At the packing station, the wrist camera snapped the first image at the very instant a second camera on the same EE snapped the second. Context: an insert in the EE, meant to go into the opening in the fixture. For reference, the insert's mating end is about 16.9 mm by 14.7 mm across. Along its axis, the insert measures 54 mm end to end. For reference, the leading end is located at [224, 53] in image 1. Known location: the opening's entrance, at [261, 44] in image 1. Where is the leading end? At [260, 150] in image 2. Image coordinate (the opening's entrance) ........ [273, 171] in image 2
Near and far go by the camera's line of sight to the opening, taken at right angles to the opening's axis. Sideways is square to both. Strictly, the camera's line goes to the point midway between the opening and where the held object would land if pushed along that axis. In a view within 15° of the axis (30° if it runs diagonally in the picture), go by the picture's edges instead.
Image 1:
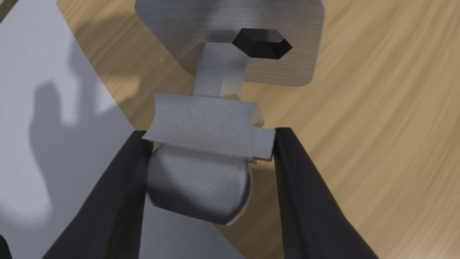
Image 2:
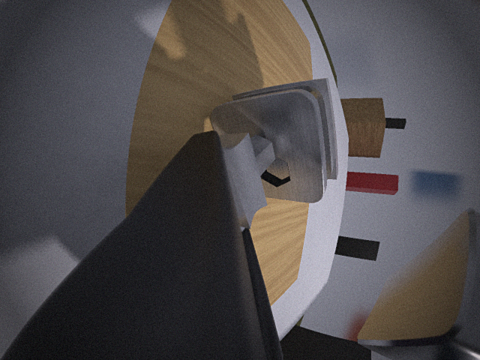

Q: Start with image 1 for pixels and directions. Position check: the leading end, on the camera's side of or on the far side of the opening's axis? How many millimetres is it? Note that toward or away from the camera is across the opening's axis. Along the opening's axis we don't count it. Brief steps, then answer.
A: Image 1: leading end at [224, 53], opening at [261, 44]
Image 2: leading end at [260, 150], opening at [273, 171]
Let g be the gap along the axis, d the offset away from image 1's camera, and s the offset to the right in image 1
s ≈ -11.8 mm
In image 1 it looks 4.9 mm out along the axis: 0.84 g + 0.54 d + 0.05 s = 4.9
In image 2 it looks -11.0 mm across the axis (right is positive): -0.88 d + 0.48 s = -11.0
Solving: g = 2.6 mm, d = 6.1 mm
So: Far side, 6.1 mm
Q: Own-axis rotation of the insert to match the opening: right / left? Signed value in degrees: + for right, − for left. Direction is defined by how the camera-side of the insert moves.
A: 0
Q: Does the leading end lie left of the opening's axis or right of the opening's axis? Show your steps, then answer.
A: Leading end at [224, 53], opening at [261, 44]
Gap along the axis ≈ 2.6 mm
Pushed straight in, it lands at [225, 47]
Its miss has a component of 35.0 px left
Scale that way ≈ 2.98 px/mm
Offset = 35.0 / 2.98 = 11.7 mm
So: Left
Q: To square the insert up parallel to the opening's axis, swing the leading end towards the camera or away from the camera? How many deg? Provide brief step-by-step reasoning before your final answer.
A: If it were straight, the insert would be seen about 61° from end-on
It's seen about 61° from end-on
Its back end leans 61 - 61 = 0°
So: 0°
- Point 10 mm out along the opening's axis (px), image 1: [257, 71]
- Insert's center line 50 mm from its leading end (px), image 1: [192, 202]
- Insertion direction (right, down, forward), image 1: [0.18, -0.96, 0.20]
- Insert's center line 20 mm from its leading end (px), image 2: [237, 171]
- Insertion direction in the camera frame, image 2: [0.54, -0.54, 0.65]
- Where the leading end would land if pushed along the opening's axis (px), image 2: [263, 148]
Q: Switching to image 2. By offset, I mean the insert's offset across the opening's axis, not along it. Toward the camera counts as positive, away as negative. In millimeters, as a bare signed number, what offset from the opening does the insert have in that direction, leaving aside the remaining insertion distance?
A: 6.4
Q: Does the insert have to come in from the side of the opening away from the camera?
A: No
